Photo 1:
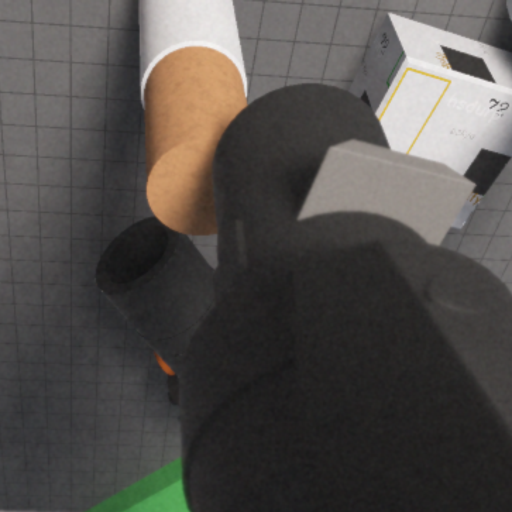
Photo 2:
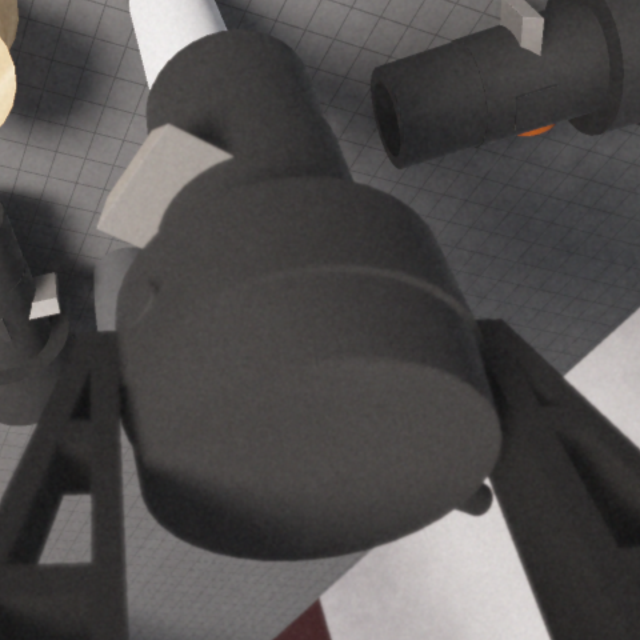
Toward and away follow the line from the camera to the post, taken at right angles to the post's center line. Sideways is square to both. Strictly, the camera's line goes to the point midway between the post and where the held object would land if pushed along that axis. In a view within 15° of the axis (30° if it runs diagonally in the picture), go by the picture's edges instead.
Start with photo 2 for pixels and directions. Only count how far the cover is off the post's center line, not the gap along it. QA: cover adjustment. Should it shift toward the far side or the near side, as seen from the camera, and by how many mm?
Far side, 16.7 mm
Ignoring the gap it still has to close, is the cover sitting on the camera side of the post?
Yes
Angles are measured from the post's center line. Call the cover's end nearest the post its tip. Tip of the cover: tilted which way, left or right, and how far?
4° to the right
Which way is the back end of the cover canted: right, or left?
It's canted left.
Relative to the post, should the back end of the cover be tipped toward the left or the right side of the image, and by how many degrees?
Toward the right side, 4 degrees
